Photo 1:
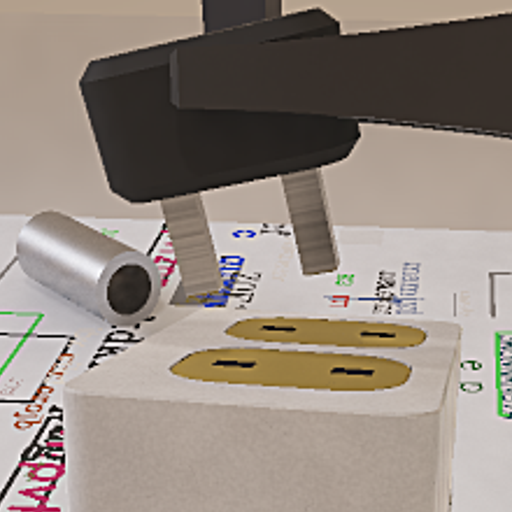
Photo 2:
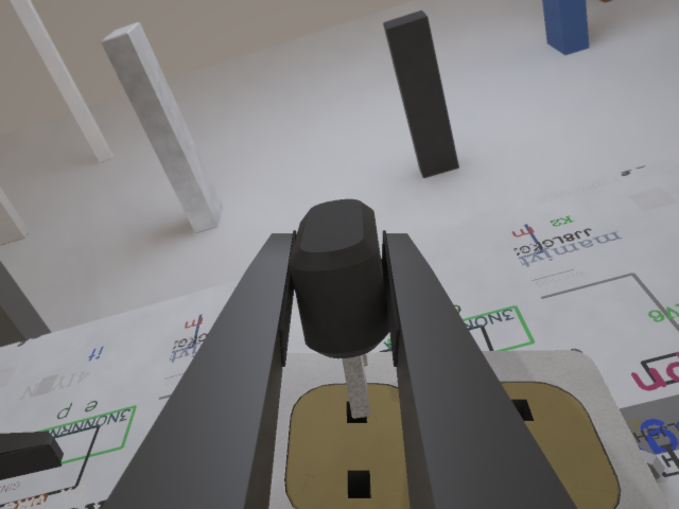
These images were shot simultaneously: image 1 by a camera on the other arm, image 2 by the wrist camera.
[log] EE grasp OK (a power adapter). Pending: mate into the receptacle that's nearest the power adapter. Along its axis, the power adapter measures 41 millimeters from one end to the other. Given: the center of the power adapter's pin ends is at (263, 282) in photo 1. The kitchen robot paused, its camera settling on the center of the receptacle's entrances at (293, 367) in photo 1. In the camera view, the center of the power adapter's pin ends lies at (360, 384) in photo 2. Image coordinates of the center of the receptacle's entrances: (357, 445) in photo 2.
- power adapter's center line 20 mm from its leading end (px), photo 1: (235, 168)
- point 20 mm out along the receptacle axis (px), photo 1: (295, 255)
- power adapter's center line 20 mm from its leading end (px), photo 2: (348, 309)
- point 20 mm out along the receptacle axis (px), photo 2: (357, 386)
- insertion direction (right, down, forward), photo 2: [0.02, 0.84, 0.54]
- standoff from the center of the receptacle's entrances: 14.8 mm
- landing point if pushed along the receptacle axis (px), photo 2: (360, 426)
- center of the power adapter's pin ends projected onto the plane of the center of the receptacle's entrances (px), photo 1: (262, 364)
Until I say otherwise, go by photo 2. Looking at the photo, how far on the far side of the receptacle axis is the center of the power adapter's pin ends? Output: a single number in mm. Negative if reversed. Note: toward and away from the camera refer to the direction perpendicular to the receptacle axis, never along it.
6.0
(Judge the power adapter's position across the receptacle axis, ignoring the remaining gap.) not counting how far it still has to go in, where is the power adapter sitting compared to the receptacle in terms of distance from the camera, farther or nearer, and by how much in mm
farther, 6.0 mm
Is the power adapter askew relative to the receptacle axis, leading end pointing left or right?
right
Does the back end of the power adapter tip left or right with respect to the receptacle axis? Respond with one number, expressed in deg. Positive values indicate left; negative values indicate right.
9
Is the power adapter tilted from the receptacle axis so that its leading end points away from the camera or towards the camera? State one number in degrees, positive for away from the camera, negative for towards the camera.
-13
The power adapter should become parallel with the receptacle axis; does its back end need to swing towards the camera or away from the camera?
towards
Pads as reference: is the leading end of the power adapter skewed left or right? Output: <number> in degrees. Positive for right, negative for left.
9
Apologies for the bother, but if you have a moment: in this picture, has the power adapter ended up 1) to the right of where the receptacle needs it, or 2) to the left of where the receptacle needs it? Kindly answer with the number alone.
1
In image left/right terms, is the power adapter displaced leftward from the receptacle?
No
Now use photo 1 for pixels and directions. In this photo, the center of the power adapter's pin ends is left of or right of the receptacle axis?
left
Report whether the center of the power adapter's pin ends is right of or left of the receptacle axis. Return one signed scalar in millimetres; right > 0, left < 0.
-5.7
